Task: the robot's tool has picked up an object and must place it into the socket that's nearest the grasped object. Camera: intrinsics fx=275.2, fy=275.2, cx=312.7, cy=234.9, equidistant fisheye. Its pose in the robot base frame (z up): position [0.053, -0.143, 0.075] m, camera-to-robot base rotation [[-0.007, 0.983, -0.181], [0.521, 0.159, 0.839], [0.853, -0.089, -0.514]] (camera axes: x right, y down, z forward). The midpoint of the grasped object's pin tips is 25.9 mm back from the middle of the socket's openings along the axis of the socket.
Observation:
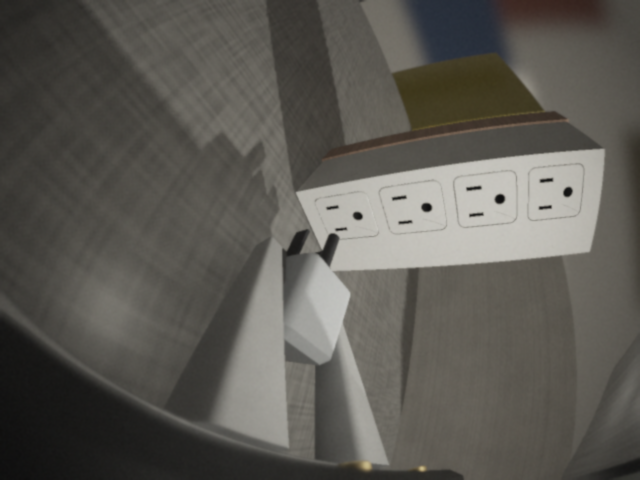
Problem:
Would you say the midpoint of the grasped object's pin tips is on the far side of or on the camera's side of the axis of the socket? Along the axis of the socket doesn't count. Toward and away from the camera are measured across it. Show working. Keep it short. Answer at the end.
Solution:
Leading end at (322, 239), socket at (346, 217)
Gap along the axis ≈ 25.9 mm
Pushed straight in, it lands at (341, 205)
Its miss has a component of 7.8 px towards the camera
Scale that way ≈ 1.69 px/mm
Offset = 7.8 / 1.69 = 4.6 mm
Answer: camera's side

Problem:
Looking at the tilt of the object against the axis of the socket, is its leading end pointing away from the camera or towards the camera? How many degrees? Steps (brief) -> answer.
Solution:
If it were straight, the object would be seen about 44° from end-on
It's seen about 50° from end-on
Its back end leans 50 - 44 = 6° away from the camera, so its leading end points towards the camera
Answer: towards, 6°

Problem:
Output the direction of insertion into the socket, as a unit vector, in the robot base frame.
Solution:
[-0.72, 0.70, 0.00]

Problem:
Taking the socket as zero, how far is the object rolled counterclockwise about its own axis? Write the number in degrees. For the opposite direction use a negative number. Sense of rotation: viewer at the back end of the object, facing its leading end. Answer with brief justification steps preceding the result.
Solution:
Across its leading end, its midline runs from (312, 226) to (331, 251)
Matched to the socket, that would run from (314, 226) to (329, 251)
So it's rolled about 9° counterclockwise
Answer: 9

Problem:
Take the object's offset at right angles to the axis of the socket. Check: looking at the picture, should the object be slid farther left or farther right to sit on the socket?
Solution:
Farther right

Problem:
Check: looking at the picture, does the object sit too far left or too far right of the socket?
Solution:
Too far left

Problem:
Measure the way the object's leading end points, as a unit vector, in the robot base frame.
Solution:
[-0.81, 0.59, 0.00]
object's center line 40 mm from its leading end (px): (285, 329)
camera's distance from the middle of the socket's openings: 13.2 cm
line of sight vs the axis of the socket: 38°
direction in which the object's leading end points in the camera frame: [0.31, -0.70, 0.64]
